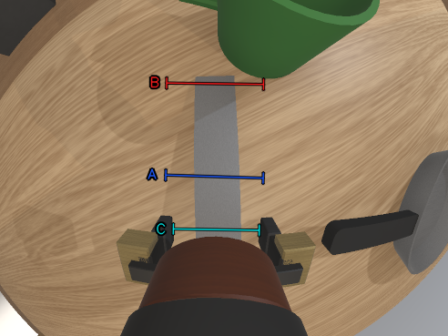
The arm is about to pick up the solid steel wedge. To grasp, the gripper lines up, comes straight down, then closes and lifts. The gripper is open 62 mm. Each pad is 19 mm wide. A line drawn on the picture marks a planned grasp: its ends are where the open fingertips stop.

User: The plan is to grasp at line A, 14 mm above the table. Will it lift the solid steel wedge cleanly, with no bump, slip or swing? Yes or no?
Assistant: Yes
